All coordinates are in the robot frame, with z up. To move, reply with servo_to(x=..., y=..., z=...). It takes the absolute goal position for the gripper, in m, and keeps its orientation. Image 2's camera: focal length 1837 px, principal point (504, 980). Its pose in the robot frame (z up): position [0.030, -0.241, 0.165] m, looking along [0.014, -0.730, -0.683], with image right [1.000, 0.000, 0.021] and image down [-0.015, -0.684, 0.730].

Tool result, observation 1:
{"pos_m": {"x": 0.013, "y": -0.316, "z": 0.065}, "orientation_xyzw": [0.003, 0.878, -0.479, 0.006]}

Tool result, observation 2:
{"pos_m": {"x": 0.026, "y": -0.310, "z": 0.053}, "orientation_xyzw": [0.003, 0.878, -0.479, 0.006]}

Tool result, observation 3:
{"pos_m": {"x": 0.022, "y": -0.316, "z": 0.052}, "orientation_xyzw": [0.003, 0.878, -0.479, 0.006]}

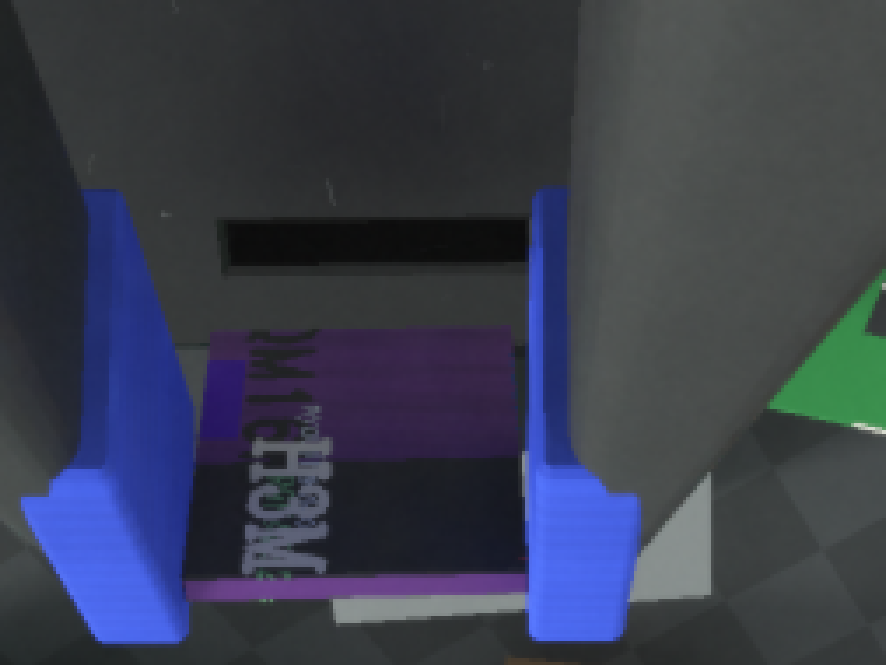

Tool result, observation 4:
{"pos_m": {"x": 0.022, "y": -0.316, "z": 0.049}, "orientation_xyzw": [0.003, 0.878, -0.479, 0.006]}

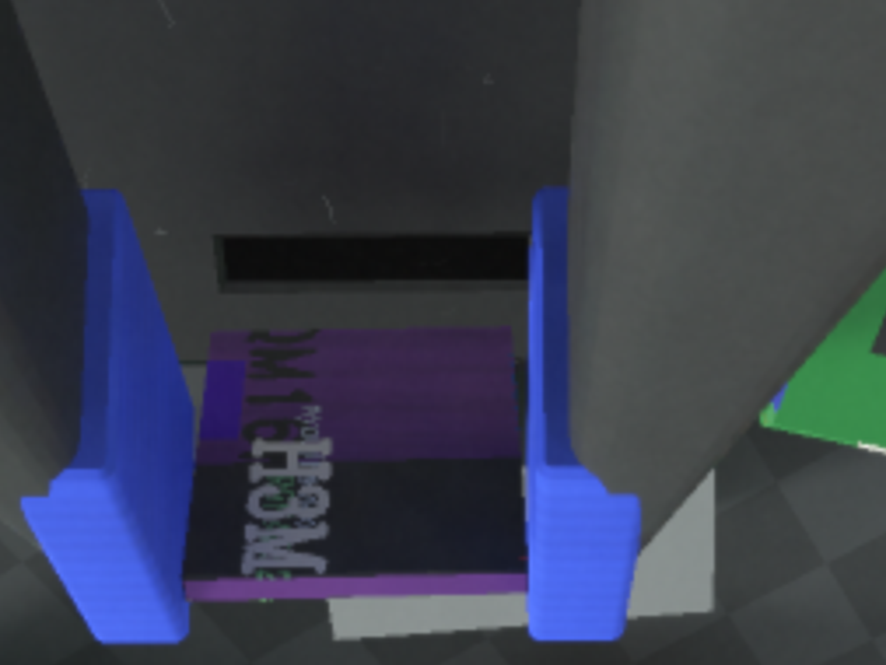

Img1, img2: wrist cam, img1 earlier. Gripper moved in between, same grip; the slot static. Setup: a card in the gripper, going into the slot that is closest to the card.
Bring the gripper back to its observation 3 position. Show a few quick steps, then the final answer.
Now at {"x": 0.022, "y": -0.316, "z": 0.049}
Move by {"x": 0.000, "y": 0.000, "z": 0.003}
x: 0.022 + 0.000 = 0.022
y: -0.316 + 0.000 = -0.316
z: 0.049 + 0.003 = 0.052
Answer: servo_to(x=0.022, y=-0.316, z=0.052)
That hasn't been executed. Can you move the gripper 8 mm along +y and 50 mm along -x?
servo_to(x=-0.028, y=-0.308, z=0.049)
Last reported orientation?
[0.003, 0.878, -0.479, 0.006]
